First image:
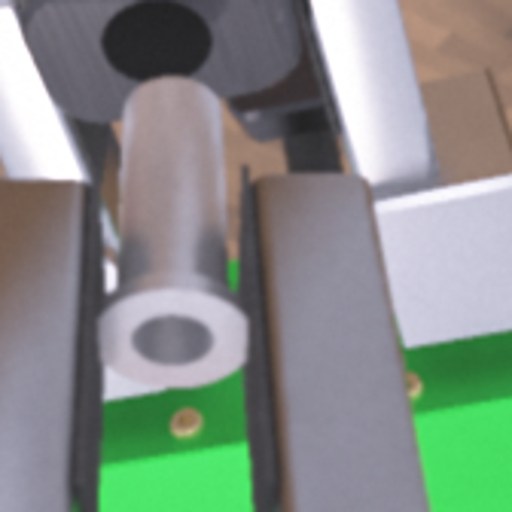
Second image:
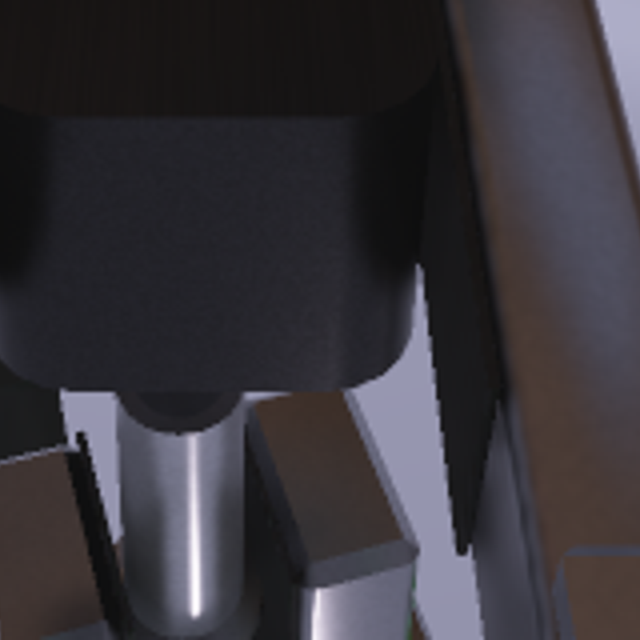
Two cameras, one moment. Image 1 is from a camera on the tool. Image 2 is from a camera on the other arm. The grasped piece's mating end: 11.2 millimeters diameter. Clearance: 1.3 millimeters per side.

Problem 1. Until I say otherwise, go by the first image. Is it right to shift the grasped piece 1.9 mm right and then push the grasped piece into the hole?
No. That move goes the wrong way. Shift the grasped piece 1.9 mm left. Then guide it straight in.
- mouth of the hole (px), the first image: (156, 43)
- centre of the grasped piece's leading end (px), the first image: (172, 113)
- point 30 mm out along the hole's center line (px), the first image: (156, 231)
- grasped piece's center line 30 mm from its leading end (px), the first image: (172, 332)
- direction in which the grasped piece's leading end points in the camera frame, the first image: [0.02, -0.61, 0.79]
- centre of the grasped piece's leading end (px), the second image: (179, 376)
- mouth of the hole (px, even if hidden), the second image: (203, 269)
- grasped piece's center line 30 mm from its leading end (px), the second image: (183, 588)
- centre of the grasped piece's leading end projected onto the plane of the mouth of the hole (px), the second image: (178, 267)
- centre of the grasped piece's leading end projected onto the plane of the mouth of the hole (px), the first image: (171, 38)
